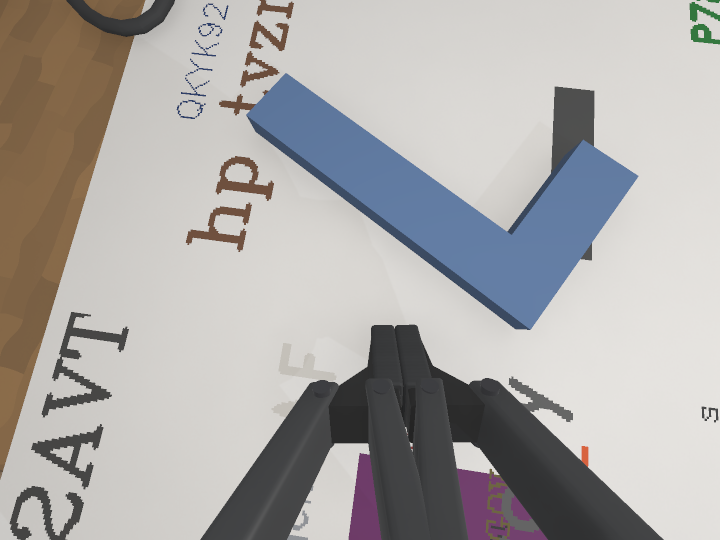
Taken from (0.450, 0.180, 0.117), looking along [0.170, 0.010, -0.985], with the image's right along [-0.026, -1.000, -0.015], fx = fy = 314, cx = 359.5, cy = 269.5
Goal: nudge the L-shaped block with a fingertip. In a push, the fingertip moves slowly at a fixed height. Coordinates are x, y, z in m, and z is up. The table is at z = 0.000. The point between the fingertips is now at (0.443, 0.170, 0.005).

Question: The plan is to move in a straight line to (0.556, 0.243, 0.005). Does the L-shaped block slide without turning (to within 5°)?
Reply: Yes.

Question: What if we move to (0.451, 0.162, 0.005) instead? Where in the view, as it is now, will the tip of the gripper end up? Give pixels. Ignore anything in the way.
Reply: (416, 321)

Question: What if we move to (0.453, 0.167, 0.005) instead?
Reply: (401, 315)

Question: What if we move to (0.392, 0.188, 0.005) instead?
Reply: (345, 507)

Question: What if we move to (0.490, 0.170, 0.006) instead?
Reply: (388, 213)
